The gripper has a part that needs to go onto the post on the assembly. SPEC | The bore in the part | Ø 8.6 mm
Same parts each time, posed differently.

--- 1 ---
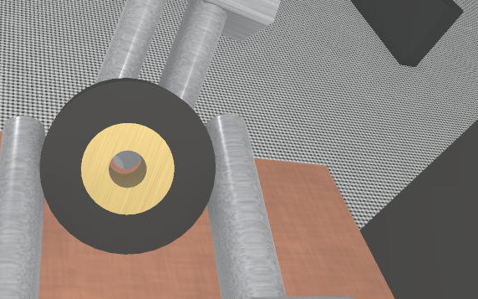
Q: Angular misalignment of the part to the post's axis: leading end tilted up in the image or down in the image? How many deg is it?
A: 0°
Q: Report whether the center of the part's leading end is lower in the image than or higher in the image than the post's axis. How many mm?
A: 0.0 mm

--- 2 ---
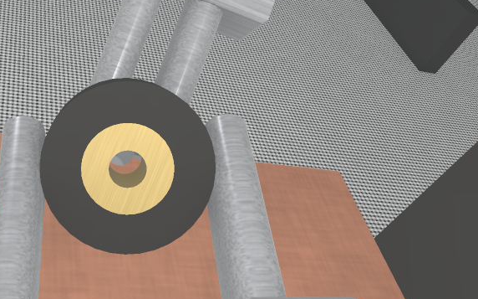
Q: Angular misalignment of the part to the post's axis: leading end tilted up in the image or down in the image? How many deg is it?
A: up, 1°
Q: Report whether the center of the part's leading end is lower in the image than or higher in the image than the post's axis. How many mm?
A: lower, 0.8 mm

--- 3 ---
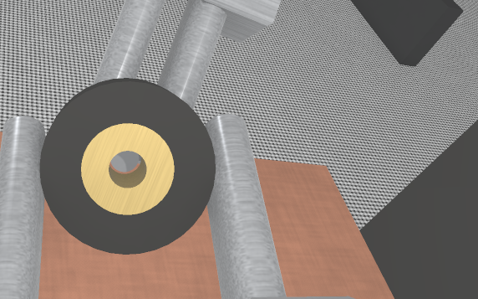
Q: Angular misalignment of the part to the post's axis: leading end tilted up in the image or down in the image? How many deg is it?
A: 0°
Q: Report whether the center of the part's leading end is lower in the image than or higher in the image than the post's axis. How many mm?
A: higher, 0.2 mm

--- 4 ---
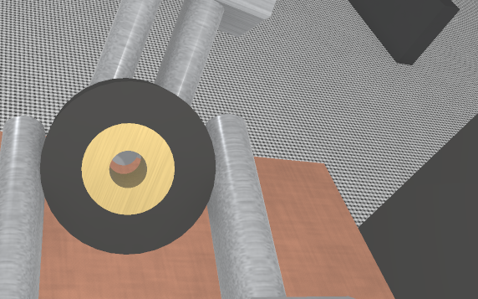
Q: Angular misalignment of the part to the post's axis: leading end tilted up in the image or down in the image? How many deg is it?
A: 0°
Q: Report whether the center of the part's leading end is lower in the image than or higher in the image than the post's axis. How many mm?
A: lower, 1.3 mm

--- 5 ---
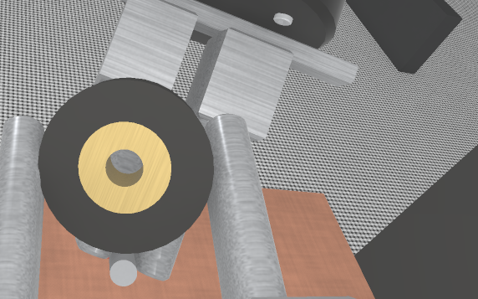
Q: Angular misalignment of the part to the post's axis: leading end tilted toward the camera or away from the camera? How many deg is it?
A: away, 2°
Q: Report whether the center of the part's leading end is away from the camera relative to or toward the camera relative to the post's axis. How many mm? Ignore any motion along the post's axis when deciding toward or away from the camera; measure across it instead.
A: toward, 31.2 mm

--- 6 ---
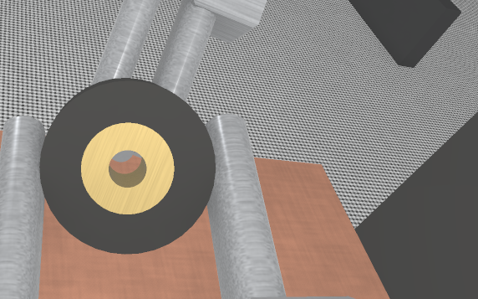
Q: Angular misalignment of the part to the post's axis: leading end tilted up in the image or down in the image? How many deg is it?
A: 0°
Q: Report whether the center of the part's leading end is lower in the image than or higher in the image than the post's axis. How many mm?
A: higher, 0.3 mm

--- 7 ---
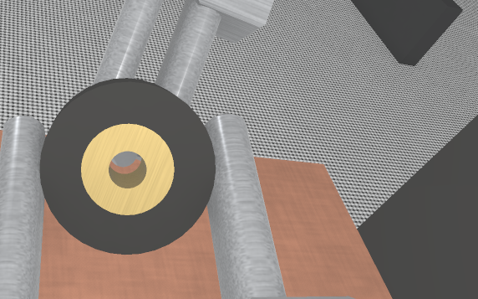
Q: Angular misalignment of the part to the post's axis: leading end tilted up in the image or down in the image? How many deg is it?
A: 0°
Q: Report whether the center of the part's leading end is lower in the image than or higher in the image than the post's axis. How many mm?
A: higher, 0.4 mm
